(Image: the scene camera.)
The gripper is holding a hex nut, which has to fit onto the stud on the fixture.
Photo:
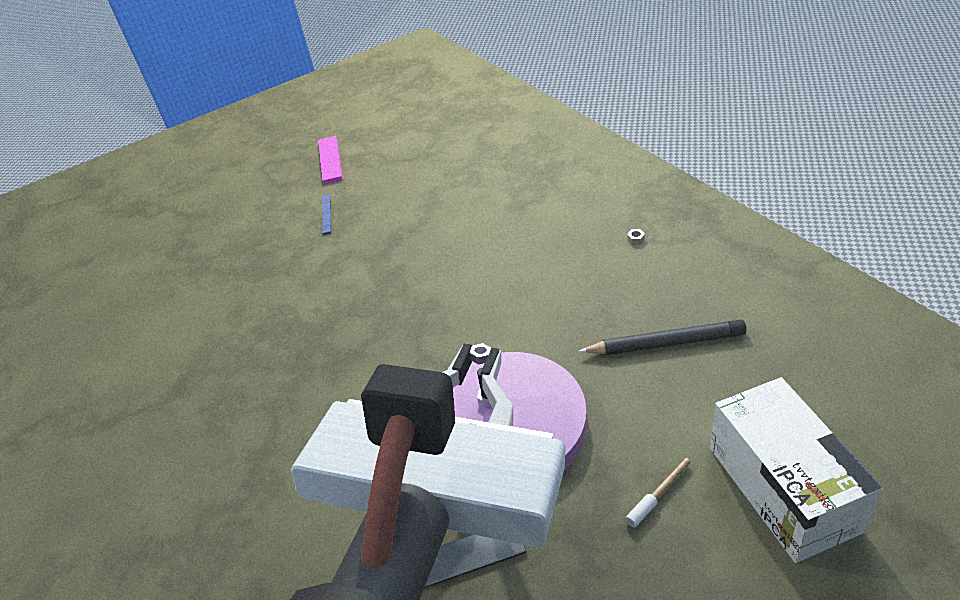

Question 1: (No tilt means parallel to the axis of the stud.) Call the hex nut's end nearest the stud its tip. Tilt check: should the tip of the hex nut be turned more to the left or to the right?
right
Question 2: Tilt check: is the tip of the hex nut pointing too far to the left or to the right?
left
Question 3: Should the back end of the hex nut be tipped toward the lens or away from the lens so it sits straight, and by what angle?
Toward the lens, 8°
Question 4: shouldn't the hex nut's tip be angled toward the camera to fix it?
no
